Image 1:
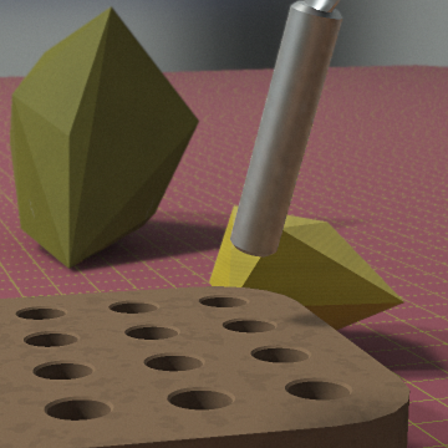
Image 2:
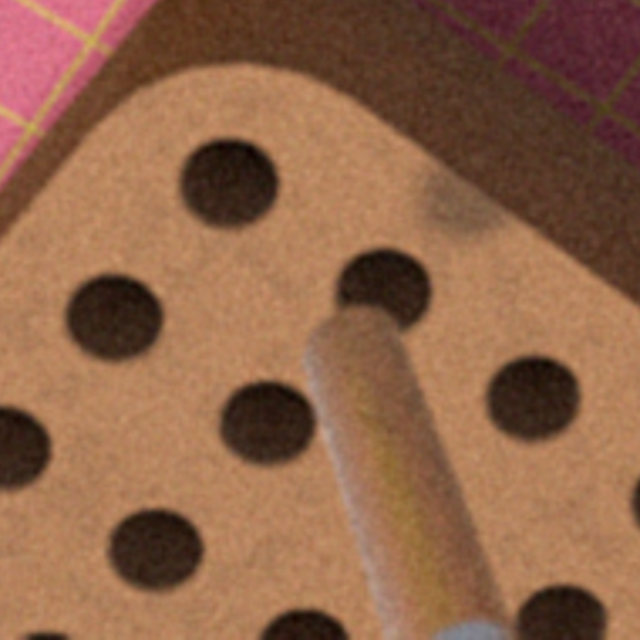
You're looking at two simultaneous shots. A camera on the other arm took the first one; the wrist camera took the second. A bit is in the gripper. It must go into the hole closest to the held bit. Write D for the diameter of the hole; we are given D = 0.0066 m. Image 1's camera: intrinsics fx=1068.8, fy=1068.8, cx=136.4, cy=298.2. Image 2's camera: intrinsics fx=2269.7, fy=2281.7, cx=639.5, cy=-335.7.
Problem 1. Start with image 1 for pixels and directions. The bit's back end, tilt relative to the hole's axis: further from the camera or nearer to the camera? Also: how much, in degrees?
10° nearer
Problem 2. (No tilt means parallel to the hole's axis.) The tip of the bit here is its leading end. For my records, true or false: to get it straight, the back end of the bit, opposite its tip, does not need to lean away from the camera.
False
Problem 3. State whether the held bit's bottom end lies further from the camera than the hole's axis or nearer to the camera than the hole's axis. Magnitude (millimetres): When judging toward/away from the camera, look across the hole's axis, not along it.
2.5 mm further
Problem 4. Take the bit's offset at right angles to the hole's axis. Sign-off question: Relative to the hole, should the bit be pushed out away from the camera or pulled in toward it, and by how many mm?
In toward the camera, 2.5 mm
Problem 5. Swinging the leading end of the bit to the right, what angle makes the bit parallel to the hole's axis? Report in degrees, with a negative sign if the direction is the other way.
14
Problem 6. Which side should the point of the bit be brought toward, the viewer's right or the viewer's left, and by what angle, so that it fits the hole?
The viewer's right, 14°
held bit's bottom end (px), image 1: (252, 248)
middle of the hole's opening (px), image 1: (249, 325)
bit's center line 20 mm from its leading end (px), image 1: (292, 100)
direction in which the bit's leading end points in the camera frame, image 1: [-0.20, 0.89, 0.42]
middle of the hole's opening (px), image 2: (385, 293)
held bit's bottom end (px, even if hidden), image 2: (351, 345)
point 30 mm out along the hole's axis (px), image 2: (334, 589)
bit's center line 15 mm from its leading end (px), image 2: (399, 487)
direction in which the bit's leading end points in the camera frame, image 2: [-0.30, -0.26, 0.92]
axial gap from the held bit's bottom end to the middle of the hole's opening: 9.7 mm
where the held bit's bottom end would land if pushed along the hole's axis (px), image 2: (366, 264)
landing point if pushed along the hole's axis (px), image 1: (251, 320)
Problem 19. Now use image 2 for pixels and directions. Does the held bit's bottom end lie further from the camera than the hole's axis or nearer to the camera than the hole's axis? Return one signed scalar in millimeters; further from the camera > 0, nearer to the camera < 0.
-1.9
